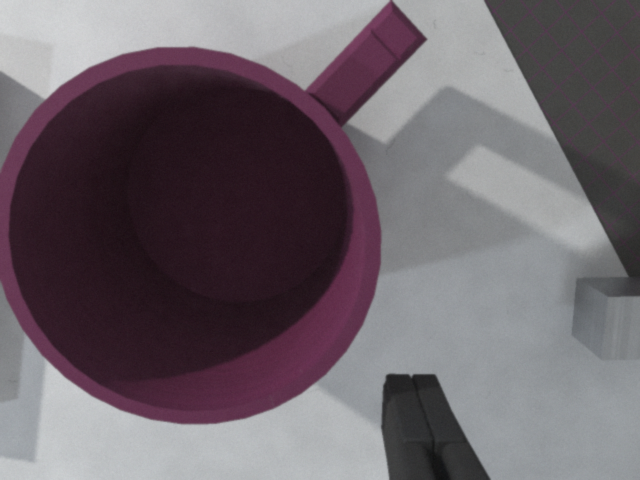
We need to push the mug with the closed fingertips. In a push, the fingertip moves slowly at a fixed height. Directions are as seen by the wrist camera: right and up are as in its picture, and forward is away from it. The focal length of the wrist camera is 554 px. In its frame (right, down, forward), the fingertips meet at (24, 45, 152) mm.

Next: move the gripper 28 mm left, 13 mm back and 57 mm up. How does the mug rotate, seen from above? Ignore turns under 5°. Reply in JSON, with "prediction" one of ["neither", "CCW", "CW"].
{"prediction": "CCW"}
